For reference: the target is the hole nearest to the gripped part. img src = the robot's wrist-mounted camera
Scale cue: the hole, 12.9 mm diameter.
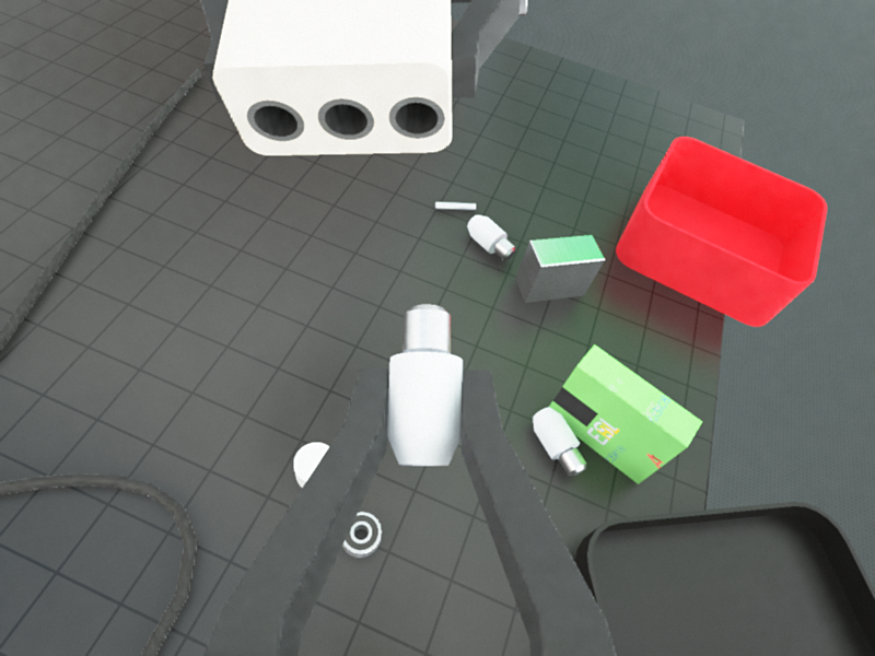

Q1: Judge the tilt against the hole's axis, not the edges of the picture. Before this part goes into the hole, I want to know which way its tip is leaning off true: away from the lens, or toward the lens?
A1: Toward the lens
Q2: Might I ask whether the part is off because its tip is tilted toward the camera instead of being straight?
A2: Yes
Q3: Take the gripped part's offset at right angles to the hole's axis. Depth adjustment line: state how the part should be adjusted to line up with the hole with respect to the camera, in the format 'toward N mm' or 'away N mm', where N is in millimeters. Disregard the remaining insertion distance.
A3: toward 6.0 mm
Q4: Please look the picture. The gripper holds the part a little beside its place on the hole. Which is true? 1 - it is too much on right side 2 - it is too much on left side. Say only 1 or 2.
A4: 1
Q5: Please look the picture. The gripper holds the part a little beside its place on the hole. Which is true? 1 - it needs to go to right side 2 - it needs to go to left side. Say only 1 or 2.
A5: 2
